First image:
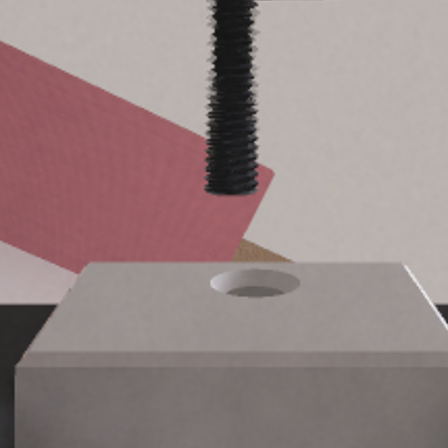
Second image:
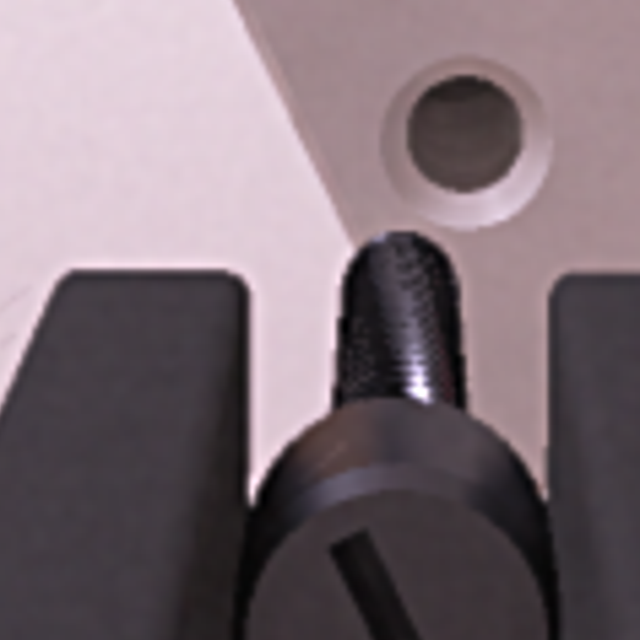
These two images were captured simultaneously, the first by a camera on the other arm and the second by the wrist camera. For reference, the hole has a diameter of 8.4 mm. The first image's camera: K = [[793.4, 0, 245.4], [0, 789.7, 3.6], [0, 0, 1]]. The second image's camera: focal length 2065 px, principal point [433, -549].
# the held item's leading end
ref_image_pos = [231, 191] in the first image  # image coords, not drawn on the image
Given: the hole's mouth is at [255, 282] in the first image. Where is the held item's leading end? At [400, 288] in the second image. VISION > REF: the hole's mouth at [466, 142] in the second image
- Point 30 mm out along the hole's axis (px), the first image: [255, 58]
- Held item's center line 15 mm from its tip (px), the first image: [232, 86]
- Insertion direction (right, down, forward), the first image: [0.00, 1.00, -0.04]
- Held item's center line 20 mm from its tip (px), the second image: [398, 428]
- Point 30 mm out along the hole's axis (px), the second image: [490, 313]
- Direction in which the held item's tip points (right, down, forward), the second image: [-0.01, 0.02, 1.00]
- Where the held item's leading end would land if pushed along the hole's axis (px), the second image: [398, 228]
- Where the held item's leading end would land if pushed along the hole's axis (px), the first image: [231, 267]
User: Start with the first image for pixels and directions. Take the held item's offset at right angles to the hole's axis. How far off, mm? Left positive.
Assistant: 3.3 mm
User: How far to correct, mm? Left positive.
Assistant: -3.3 mm
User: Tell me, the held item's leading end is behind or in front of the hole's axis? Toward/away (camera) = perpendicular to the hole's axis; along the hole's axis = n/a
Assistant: Behind
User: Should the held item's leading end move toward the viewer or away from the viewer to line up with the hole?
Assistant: Toward
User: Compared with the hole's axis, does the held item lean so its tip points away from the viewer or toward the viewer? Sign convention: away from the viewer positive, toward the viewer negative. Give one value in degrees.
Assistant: -1
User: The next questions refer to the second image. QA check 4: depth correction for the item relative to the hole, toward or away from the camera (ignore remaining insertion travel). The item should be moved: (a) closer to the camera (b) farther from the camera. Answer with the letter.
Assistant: a
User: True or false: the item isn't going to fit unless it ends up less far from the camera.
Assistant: True
